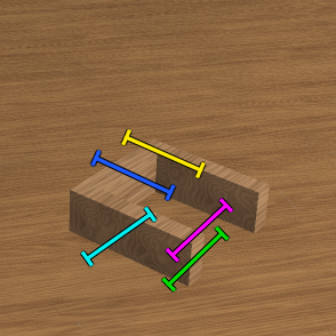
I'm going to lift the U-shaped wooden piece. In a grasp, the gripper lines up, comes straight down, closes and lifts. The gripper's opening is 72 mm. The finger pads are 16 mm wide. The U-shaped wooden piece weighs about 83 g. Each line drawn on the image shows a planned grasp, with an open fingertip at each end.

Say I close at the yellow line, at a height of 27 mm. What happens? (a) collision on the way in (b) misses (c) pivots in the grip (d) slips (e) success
a
